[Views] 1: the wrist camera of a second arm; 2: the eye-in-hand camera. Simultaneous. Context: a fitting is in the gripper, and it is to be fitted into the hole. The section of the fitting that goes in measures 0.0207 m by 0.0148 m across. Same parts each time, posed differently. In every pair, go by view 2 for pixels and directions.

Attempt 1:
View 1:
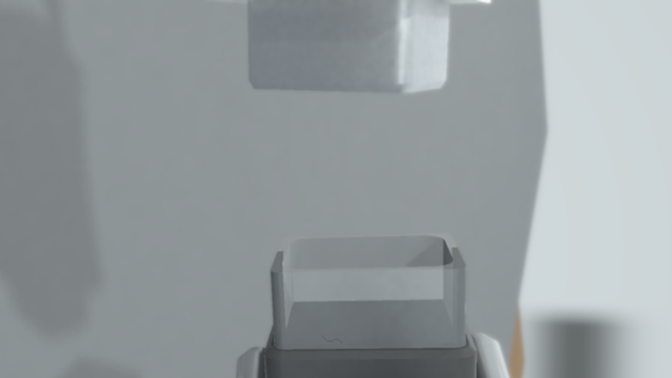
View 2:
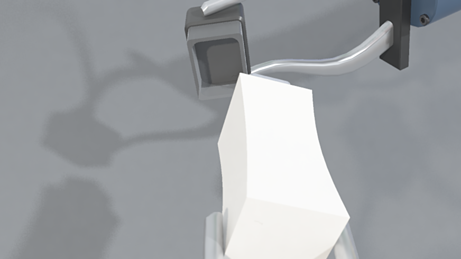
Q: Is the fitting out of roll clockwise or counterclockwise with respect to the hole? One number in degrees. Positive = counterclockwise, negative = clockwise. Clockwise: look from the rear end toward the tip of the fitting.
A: -23
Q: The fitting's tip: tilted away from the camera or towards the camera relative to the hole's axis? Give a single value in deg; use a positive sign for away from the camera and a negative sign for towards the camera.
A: 3
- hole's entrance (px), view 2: (219, 68)
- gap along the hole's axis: 24.1 mm

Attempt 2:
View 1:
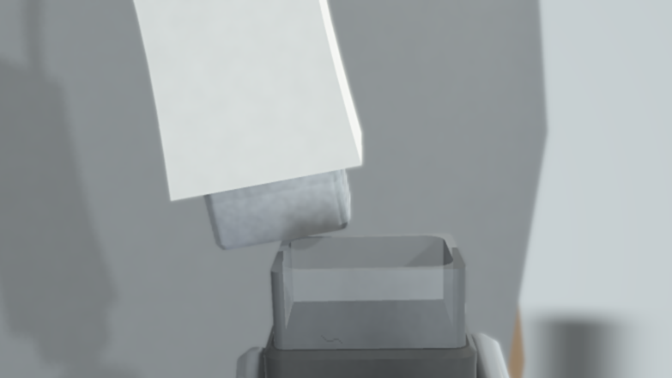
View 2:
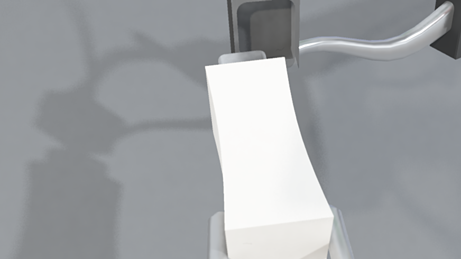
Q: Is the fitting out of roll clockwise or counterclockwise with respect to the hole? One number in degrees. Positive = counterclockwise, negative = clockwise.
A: 0
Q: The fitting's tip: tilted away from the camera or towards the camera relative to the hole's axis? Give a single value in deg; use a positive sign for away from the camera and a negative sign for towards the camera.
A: -9
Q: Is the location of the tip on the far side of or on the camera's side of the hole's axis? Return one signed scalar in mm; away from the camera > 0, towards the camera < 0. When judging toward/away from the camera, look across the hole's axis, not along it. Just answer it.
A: 11.8
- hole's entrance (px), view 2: (266, 37)
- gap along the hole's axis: 2.1 mm

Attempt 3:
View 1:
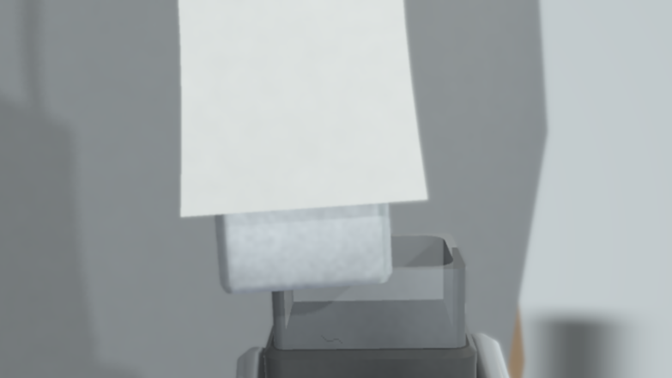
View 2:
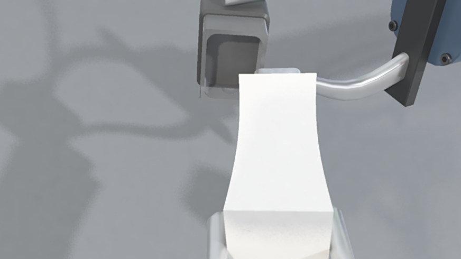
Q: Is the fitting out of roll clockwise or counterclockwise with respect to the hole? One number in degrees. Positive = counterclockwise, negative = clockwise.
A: 8
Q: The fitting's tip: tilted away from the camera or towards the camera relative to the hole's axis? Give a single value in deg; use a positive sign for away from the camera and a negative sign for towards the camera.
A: 0
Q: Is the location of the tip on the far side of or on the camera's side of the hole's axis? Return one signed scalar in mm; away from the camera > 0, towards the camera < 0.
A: 11.1
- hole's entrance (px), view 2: (232, 68)
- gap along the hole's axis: 0.9 mm

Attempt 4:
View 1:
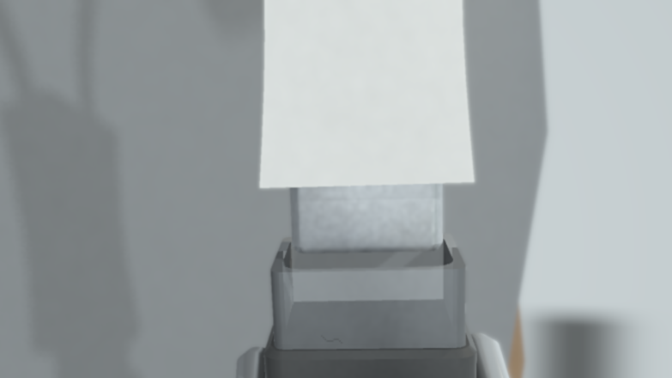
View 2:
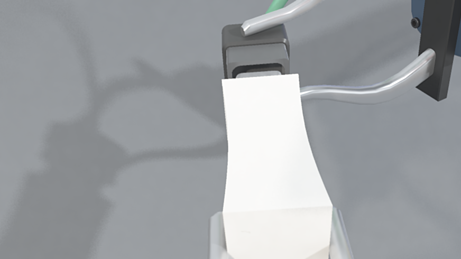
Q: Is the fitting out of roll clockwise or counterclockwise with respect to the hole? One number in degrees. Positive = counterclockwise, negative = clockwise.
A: 0
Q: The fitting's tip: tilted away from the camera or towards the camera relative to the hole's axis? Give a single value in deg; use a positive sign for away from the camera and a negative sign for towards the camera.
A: 0
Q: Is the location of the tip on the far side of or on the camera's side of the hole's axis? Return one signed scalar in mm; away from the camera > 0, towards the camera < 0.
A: 0.0
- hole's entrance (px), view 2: (259, 95)
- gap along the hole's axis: 1.6 mm

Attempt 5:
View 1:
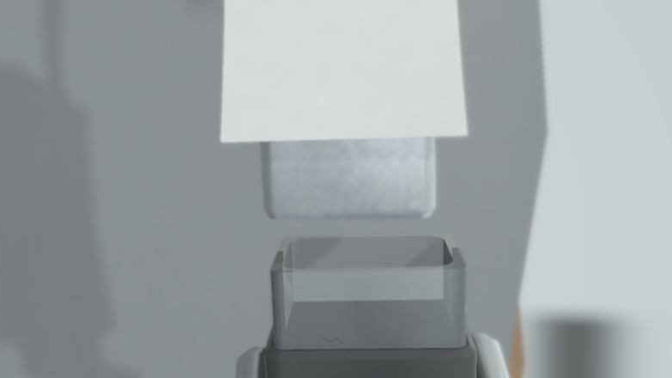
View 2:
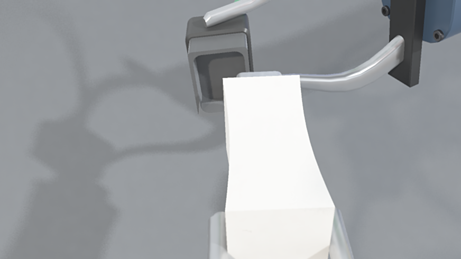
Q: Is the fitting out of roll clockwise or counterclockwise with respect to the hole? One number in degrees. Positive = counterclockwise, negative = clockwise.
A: -4
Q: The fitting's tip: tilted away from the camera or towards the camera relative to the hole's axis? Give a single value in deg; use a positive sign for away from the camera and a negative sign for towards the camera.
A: 0
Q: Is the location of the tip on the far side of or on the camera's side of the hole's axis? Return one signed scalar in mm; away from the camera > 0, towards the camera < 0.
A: 1.2
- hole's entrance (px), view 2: (221, 83)
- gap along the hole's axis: 9.1 mm
